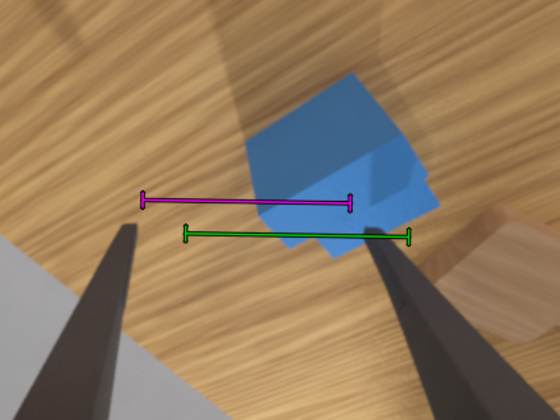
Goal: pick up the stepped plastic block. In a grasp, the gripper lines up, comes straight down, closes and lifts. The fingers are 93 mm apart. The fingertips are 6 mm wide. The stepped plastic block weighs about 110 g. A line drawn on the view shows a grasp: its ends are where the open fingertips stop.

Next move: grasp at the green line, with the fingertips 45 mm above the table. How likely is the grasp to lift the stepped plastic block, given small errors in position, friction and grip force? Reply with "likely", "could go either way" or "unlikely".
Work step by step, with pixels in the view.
Open fingertips: (185, 233) and (408, 237)
Way in: clear.
The fingers overlap it by 9 mm from their tips.
They only catch its edge, so the first finger pushes it aside.
Answer: unlikely
